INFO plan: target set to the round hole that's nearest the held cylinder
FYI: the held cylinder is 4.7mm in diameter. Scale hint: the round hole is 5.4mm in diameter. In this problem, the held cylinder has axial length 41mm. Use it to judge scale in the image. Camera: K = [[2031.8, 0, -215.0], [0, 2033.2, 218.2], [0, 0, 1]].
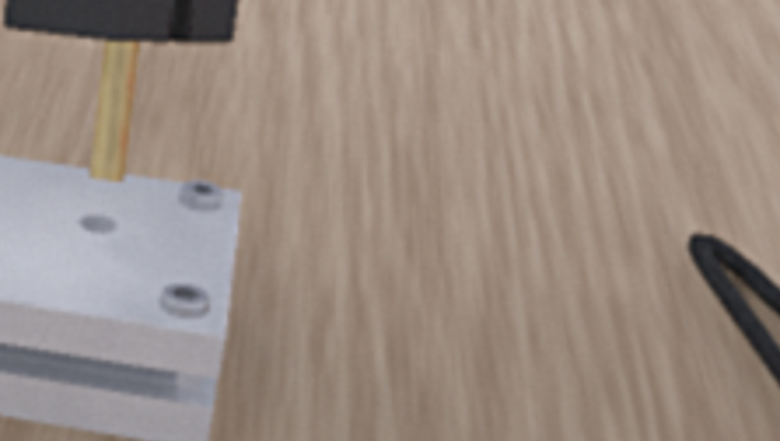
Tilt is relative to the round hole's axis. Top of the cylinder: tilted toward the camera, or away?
Away
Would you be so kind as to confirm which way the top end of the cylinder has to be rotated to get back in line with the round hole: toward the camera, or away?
Toward
